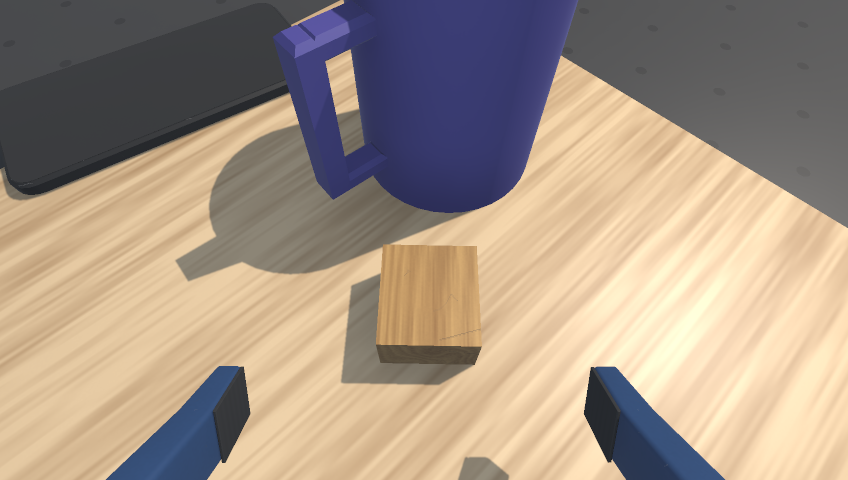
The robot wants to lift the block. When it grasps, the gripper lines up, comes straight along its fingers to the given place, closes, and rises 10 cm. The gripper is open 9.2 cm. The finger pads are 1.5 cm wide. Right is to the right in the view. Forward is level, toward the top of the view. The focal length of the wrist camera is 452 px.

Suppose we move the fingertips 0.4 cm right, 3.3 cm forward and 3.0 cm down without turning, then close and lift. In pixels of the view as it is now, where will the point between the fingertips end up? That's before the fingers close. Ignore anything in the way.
[428, 316]

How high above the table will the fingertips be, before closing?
1.3 cm

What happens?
It's held firmly, and lifts cleanly.

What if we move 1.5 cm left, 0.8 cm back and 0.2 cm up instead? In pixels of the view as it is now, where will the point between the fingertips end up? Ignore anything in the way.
[360, 422]

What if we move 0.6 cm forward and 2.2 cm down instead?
[418, 385]
